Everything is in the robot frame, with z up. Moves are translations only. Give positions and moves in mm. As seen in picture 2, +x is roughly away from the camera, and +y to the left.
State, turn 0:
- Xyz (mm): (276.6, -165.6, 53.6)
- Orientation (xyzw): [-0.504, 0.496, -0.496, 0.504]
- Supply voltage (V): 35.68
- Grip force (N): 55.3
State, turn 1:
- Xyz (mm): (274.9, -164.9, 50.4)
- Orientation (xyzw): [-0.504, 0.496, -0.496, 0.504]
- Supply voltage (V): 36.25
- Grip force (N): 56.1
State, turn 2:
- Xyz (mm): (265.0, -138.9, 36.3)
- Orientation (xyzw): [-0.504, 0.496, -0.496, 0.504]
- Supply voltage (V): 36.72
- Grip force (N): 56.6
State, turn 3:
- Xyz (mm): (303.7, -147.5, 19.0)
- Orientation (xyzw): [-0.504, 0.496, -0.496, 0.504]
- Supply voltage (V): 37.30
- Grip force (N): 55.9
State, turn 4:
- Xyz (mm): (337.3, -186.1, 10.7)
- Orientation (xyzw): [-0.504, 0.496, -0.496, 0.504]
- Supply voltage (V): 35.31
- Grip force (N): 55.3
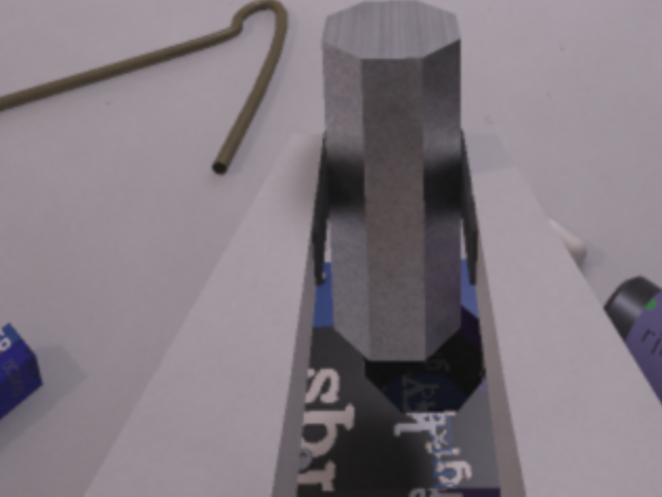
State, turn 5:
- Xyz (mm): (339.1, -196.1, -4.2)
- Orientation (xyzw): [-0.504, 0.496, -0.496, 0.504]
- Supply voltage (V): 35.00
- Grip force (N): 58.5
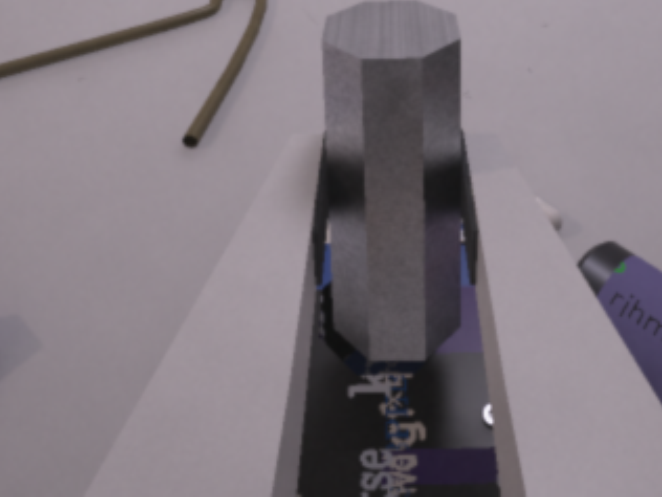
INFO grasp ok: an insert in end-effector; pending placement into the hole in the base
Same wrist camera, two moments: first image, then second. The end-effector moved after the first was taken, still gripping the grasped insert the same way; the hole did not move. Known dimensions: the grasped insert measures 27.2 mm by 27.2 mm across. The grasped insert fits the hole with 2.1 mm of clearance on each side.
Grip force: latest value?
58.5 N
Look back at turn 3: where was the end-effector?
(303.7, -147.5, 19.0)
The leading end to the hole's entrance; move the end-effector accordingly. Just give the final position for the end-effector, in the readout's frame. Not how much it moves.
(350.1, -193.0, -19.1)
